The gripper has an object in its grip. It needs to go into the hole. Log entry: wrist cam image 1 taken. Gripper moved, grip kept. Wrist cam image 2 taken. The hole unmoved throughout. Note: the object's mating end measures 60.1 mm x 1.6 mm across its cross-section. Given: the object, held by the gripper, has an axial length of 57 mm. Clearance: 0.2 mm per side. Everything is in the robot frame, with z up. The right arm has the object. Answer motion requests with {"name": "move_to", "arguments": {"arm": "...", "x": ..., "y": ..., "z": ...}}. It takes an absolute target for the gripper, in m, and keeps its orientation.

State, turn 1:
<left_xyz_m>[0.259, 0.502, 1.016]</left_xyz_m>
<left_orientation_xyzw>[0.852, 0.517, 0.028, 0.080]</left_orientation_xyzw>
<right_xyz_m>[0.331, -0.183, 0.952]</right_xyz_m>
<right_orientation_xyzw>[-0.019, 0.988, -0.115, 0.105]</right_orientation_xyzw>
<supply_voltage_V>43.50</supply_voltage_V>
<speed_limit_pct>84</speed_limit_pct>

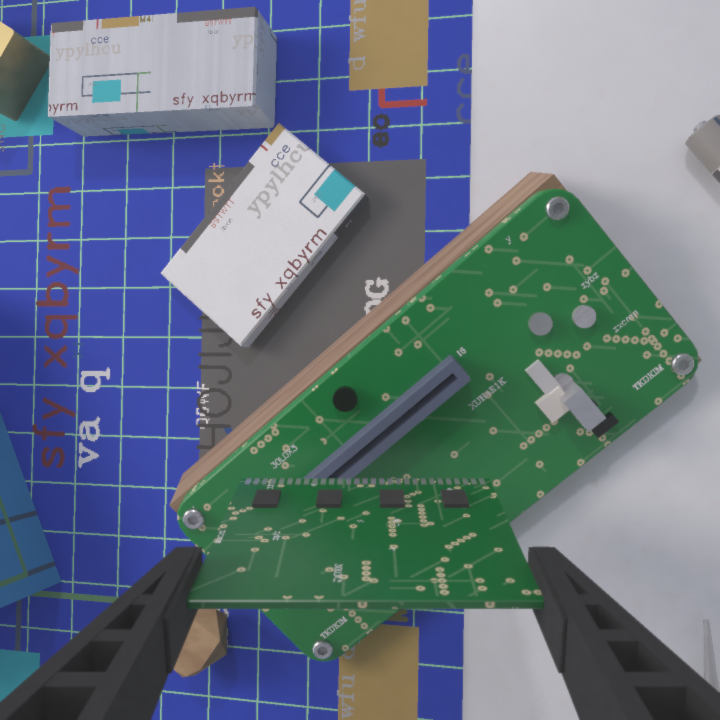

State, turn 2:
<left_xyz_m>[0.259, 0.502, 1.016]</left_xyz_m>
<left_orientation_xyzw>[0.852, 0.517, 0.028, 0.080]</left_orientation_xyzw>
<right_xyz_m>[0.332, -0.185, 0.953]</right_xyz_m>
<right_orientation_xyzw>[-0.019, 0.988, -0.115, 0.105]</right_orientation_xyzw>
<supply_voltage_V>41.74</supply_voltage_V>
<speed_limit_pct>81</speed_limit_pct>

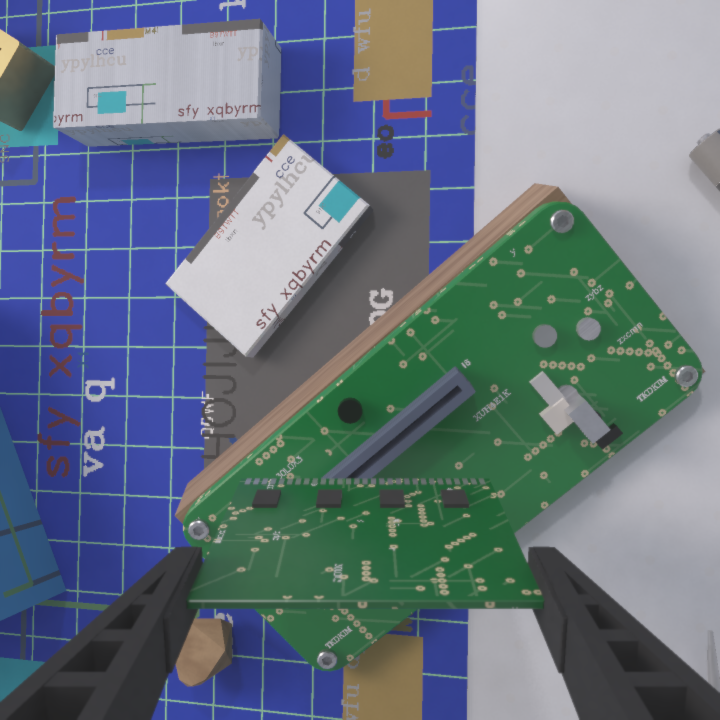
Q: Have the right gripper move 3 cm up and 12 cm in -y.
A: {"name": "move_to", "arguments": {"arm": "right", "x": 0.332, "y": -0.305, "z": 0.983}}
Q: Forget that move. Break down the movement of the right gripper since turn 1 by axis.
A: [0.001, -0.002, 0.001]
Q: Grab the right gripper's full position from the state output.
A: [0.332, -0.185, 0.953]
